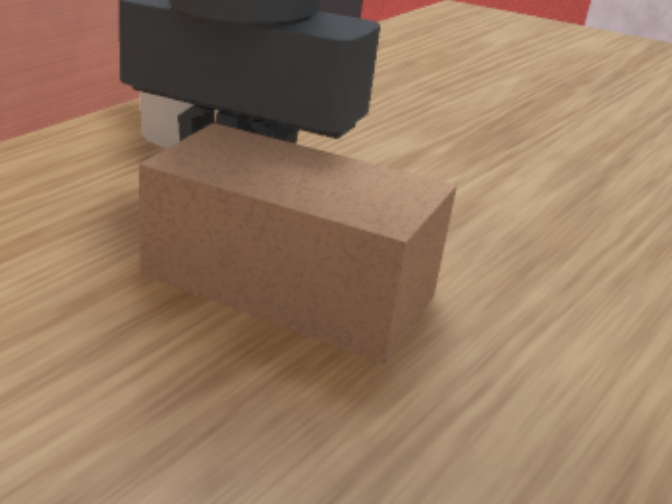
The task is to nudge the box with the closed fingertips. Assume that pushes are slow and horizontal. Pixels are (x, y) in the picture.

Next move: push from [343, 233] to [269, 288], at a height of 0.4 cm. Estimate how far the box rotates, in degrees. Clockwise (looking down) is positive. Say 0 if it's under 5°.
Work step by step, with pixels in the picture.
In the picture, it goes mostly left.
The center of mass is at [290, 231]. Projected to the push's height, it's at [285, 276].
The push's line passes through the center of mass.
Pushing left, through the center of mass, slides it with almost no turn.
Answer: 0
